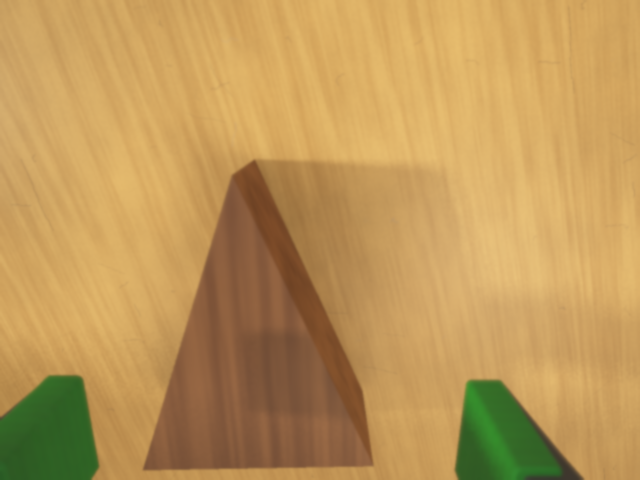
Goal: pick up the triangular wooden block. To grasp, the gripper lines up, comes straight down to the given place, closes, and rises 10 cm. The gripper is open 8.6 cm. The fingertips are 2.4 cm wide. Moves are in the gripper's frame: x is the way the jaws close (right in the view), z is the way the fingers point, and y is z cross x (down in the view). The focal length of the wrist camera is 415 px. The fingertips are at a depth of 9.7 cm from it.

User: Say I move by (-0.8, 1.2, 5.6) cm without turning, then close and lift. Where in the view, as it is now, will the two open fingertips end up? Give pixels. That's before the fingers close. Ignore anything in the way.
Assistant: (154, 342) and (385, 344)

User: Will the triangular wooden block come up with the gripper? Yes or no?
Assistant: Yes

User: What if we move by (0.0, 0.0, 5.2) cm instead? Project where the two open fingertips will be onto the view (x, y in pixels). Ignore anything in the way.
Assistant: (169, 318) and (413, 321)

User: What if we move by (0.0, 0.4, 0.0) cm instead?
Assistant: (97, 438) and (459, 441)

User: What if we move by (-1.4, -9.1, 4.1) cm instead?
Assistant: (68, 28) and (393, 31)
